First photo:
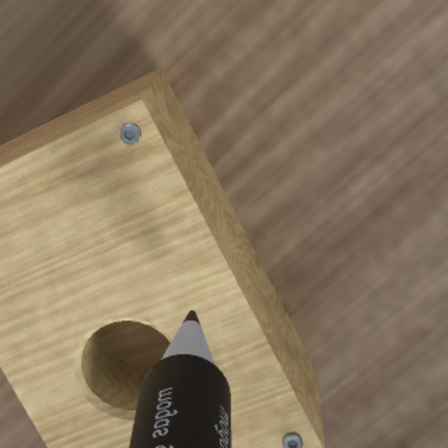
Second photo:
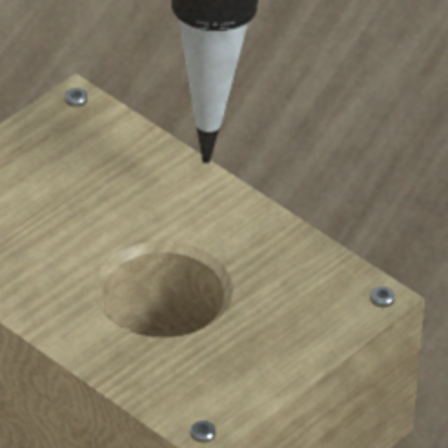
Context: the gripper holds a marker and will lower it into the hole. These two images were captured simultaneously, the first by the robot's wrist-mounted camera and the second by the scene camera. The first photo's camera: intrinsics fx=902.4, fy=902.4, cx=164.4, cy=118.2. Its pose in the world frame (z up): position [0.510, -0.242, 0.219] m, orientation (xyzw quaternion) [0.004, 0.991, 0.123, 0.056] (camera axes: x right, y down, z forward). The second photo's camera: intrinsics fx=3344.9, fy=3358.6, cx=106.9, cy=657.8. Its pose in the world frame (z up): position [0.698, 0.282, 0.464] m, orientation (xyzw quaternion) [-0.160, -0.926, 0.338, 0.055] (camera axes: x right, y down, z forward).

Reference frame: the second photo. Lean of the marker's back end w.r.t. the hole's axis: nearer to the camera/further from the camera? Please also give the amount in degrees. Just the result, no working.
4 degrees further

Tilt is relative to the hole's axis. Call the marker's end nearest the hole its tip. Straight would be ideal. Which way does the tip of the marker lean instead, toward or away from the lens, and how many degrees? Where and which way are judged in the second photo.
Toward the lens, 4°

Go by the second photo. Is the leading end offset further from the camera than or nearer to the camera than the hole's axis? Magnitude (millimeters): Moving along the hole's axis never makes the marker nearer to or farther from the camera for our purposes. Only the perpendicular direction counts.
23.5 mm further
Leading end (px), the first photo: (192, 313)
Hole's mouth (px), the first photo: (128, 369)
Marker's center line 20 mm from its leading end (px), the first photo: (188, 357)
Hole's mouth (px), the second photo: (163, 288)
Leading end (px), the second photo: (206, 161)
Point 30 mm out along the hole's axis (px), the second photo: (164, 164)
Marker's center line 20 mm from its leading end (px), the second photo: (210, 73)
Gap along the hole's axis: 10.1 mm
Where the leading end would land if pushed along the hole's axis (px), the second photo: (205, 202)
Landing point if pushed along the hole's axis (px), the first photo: (196, 292)

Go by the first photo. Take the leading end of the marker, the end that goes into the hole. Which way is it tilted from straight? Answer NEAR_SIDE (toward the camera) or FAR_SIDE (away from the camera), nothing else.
FAR_SIDE

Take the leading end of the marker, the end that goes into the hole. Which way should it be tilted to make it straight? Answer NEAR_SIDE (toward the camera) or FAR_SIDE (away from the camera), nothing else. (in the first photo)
NEAR_SIDE
